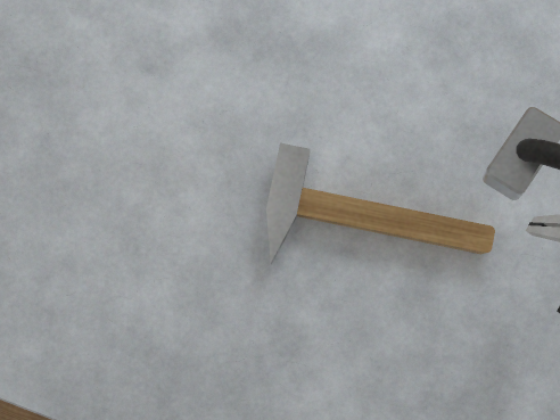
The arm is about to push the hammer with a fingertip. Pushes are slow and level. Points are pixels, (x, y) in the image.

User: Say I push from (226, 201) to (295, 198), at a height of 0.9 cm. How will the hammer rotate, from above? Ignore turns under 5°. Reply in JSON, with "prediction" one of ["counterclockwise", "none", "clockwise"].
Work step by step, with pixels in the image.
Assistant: In the image, it goes mostly right.
The center of mass is at (296, 197).
The push's line passes through the center of mass.
Pushing right, through the center of mass, slides it with almost no turn.
Answer: {"prediction": "none"}
